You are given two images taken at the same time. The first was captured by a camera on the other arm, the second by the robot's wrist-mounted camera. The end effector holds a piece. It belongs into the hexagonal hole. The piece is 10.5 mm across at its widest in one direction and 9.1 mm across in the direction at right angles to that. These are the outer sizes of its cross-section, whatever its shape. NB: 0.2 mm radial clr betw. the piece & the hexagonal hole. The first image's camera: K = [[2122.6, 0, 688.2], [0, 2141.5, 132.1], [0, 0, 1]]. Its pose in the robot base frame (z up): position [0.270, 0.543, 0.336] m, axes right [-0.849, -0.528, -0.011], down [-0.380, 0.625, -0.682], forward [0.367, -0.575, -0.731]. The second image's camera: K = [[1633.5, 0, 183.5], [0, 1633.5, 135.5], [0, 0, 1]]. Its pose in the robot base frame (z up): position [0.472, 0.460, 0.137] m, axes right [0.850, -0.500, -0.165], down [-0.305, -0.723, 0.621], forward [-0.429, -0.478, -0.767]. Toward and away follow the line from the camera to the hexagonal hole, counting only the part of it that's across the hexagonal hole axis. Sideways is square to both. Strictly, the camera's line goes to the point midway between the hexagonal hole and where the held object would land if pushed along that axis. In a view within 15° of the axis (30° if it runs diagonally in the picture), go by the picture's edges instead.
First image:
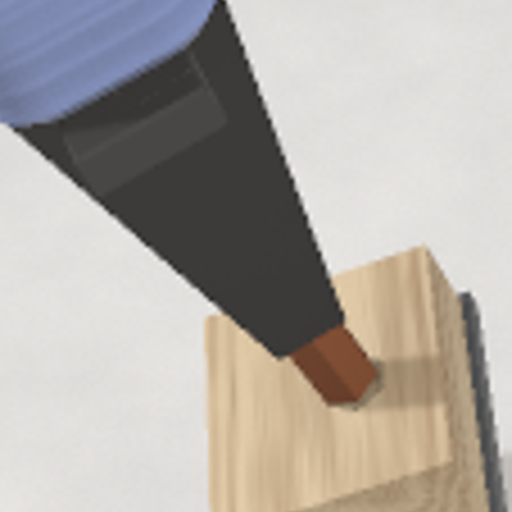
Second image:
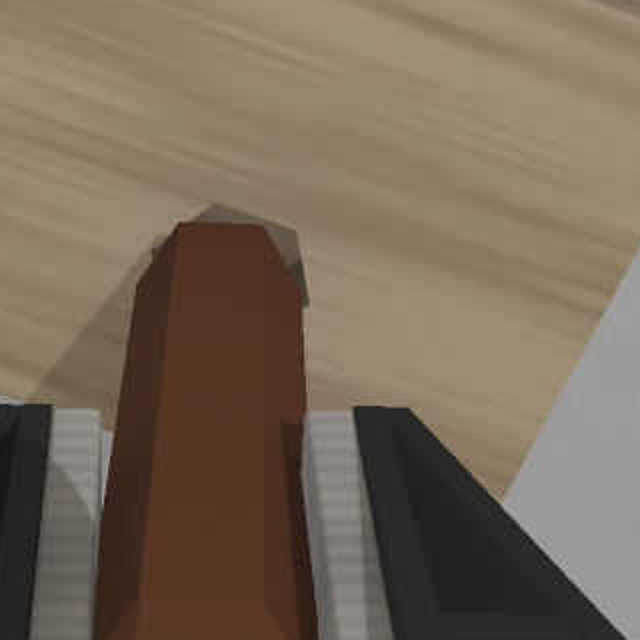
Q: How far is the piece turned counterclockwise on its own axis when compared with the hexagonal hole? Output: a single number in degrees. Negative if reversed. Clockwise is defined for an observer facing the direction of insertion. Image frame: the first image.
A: 18
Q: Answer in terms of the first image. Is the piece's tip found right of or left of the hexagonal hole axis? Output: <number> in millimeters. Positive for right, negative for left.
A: -0.6
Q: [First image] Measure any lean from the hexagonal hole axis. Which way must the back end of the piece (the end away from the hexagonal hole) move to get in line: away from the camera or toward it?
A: Toward it
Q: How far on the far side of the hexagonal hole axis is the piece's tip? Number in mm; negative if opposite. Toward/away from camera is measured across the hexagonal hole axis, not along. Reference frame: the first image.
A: -0.6
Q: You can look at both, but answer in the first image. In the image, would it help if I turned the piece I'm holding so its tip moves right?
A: No
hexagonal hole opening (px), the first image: [355, 382]
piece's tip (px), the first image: [347, 379]
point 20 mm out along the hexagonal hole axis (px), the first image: [304, 312]
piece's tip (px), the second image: [218, 287]
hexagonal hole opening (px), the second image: [230, 277]
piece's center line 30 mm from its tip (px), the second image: [203, 588]
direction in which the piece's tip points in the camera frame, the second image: [0.04, -0.38, 0.92]
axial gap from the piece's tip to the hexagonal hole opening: 2.4 mm
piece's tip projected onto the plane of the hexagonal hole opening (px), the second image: [221, 269]
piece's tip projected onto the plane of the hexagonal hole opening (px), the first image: [353, 387]
